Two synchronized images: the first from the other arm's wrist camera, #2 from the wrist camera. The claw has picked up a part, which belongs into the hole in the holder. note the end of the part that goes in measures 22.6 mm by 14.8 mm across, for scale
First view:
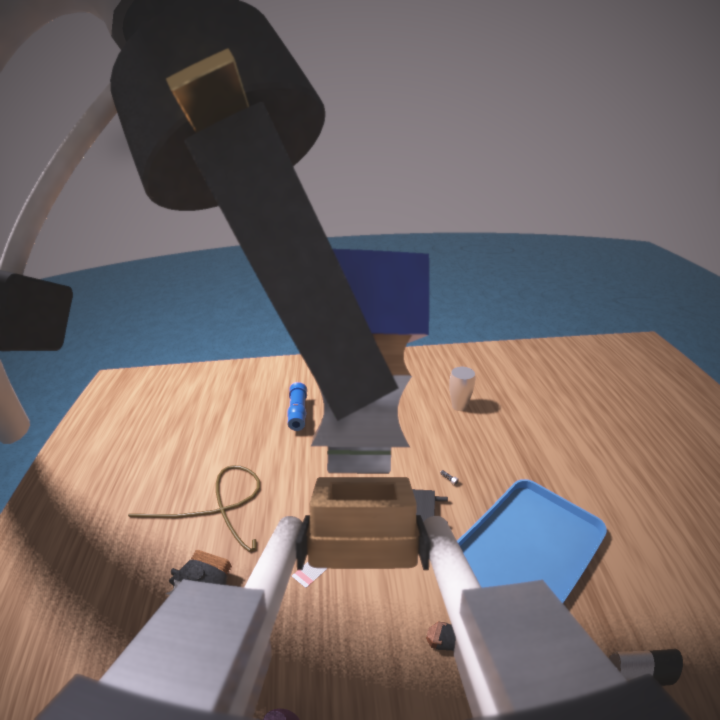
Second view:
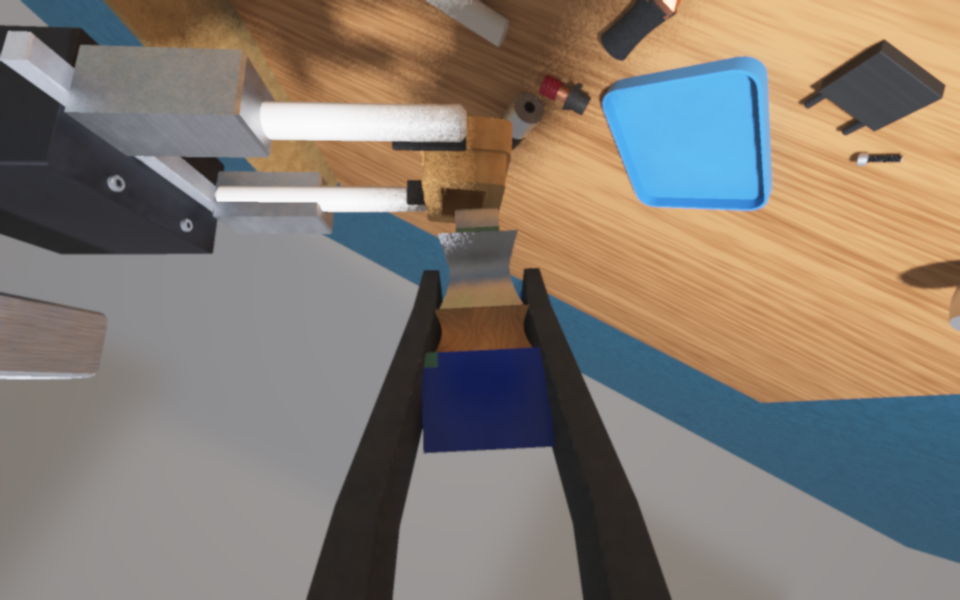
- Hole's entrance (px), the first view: (363, 490)
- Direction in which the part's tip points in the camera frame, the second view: [-0.05, -0.98, 0.20]
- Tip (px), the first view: (357, 469)
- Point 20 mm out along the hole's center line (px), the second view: (458, 255)
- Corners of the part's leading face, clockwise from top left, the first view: (329, 464), (384, 465), (388, 473), (328, 473)
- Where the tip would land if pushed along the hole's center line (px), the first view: (357, 485)
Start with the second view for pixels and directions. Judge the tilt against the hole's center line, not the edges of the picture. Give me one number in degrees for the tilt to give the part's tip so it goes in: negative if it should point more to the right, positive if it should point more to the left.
-6°
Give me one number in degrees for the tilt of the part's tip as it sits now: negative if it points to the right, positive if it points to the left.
+6°
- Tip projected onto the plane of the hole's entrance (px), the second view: (478, 204)
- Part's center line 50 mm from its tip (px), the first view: (360, 334)
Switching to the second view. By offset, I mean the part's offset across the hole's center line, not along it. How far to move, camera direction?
2 mm away from the camera.
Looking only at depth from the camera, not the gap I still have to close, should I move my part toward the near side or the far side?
Toward the far side.
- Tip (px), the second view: (476, 220)
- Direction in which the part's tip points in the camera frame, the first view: [-0.02, 1.00, -0.03]
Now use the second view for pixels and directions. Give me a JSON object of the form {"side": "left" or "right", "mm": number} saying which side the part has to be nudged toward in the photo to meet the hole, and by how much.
{"side": "left", "mm": 6}
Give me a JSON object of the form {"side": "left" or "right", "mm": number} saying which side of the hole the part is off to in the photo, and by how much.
{"side": "right", "mm": 6}
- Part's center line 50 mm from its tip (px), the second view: (484, 357)
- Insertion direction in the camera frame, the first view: [0.00, 1.00, 0.08]
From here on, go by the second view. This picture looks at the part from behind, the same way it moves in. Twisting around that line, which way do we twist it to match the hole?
Clockwise.
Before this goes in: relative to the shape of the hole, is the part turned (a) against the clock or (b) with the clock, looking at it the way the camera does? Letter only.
a
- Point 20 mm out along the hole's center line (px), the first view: (363, 438)
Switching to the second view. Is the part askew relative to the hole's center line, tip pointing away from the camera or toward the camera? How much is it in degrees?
Toward, 1°
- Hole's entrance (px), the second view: (462, 205)
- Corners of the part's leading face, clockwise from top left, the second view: (455, 209), (496, 207), (495, 229), (459, 231)
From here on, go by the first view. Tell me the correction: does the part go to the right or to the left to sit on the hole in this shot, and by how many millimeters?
To the right, 2 millimeters
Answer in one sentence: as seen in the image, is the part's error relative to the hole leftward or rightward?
Its error is leftward.
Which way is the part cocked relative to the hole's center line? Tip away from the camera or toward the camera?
Toward
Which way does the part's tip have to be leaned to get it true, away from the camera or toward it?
Away
